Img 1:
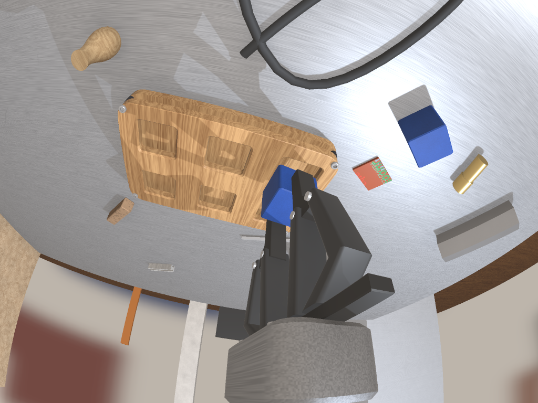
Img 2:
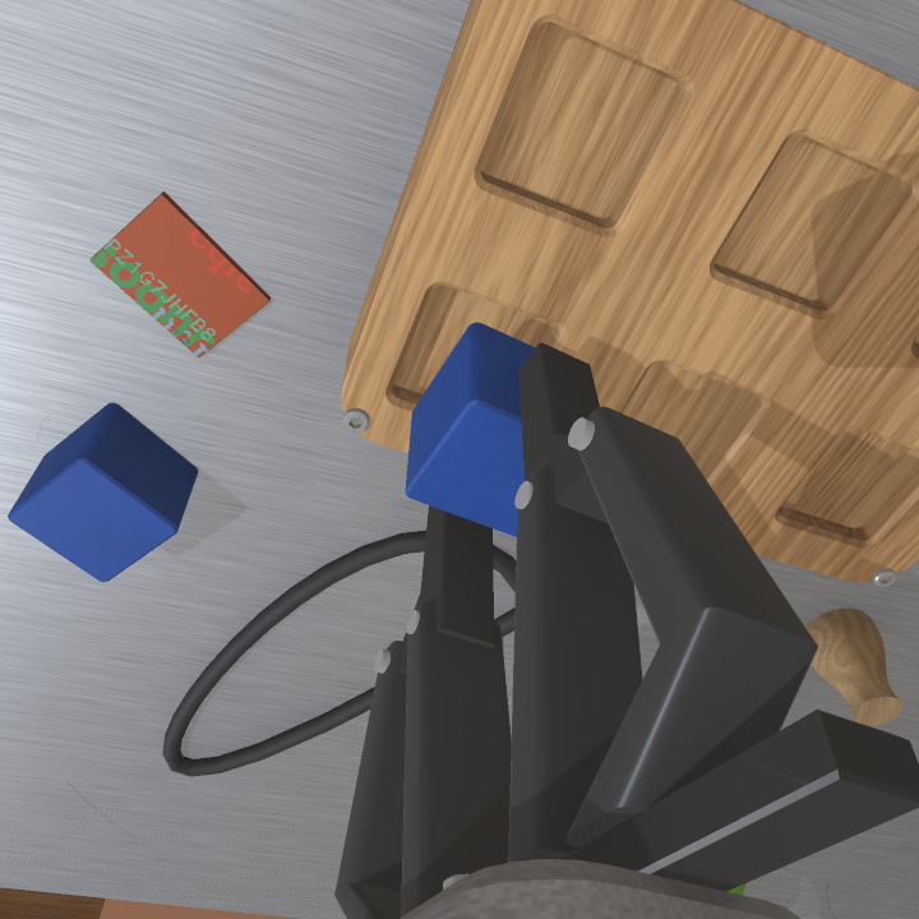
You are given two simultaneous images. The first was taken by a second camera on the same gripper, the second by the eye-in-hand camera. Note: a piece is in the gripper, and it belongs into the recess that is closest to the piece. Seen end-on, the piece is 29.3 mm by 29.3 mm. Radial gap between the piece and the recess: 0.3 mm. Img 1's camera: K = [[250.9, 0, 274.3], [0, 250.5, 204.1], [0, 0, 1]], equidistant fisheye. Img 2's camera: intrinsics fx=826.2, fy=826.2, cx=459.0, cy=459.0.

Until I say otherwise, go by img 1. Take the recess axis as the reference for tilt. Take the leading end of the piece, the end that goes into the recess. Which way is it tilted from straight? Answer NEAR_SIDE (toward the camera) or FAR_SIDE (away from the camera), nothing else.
FAR_SIDE

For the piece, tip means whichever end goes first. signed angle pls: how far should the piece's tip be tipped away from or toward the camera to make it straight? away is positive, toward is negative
-8°

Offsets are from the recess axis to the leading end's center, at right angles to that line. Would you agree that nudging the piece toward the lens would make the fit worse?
Yes

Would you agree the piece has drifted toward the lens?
Yes

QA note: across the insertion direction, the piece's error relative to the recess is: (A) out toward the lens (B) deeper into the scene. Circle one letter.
A

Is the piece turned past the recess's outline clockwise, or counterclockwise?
clockwise

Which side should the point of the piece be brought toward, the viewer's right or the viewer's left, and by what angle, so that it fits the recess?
The viewer's right, 3°

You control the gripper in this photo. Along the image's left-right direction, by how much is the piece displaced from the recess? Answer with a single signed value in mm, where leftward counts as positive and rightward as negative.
+5.0 mm
